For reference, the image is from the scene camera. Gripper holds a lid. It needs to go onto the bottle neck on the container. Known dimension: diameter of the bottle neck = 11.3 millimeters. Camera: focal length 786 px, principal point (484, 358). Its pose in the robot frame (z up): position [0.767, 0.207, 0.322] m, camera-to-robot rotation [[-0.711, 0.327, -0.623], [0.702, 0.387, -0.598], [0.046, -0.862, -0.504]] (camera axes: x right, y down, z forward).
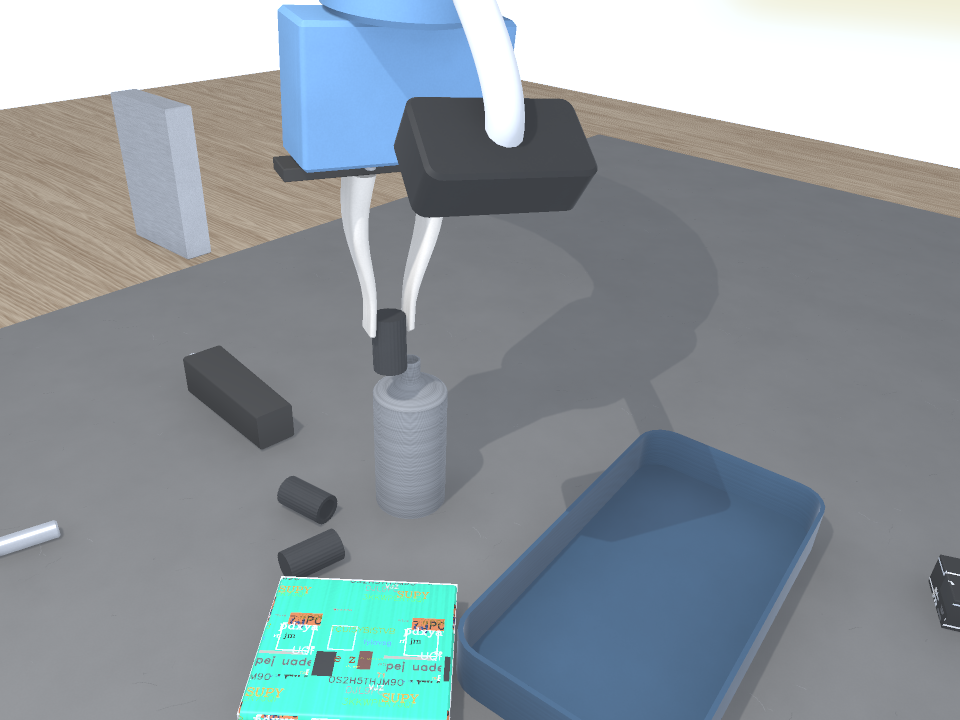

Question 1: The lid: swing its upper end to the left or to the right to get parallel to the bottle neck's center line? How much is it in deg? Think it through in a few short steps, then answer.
Bottom at (390, 368)
30 mm back along its center line: (388, 317)
If it were straight, that would be at (389, 318)
The difference has a component of 1.2 px to the left
At about 1.93 px/mm, that's 1.2 / 1.93 = 0.6 mm
Its upper end leans asin(0.6 / 30) = 1° that way, so its bottom points to the right
=> right, 1 degree
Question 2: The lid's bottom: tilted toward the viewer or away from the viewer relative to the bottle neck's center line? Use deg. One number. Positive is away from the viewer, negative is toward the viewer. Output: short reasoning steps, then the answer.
If it were straight, the lid would be seen about 59° from end-on
It's seen about 62° from end-on
Its upper end leans 62 - 59 = 3° away from the viewer, so its bottom points toward the viewer
=> -3
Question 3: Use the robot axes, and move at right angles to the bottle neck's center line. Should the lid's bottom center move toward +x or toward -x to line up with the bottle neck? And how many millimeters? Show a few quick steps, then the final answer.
Move to the right ≈ 10.9 mm, along [-0.78, 0.63, 0.00]
Move away from the viewer ≈ 15.3 mm, along [-0.63, -0.78, 0.00]
x: 10.9 × -0.78 + 15.3 × -0.63 = -18.1 mm
=> -x, 18.1 mm
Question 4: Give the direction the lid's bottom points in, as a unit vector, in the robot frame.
[0.02, 0.05, -1.00]
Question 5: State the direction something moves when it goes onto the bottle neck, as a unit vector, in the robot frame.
[0.00, 0.00, -1.00]
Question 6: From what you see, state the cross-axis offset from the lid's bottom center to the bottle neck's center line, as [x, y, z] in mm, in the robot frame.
[-18.1, -5.1, 0.0]
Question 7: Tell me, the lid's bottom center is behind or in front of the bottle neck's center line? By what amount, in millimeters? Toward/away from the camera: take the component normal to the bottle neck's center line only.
in front, 15.3 mm
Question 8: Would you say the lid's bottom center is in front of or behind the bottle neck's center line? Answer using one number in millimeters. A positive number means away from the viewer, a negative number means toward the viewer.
-15.3
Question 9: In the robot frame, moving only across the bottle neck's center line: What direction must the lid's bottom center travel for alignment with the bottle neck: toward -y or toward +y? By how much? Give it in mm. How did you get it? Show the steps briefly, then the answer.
Move to the right ≈ 10.9 mm, along [-0.78, 0.63, 0.00]
Move away from the viewer ≈ 15.3 mm, along [-0.63, -0.78, 0.00]
y: 10.9 × 0.63 + 15.3 × -0.78 = -5.1 mm
=> -y, 5.1 mm
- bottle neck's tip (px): (410, 359)
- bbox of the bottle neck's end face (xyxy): [400, 354, 420, 364]
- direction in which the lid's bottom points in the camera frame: [-0.02, 0.89, 0.46]
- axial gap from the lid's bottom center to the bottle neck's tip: 3.6 mm
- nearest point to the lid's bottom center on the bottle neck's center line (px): (410, 353)
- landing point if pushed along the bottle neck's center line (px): (390, 373)
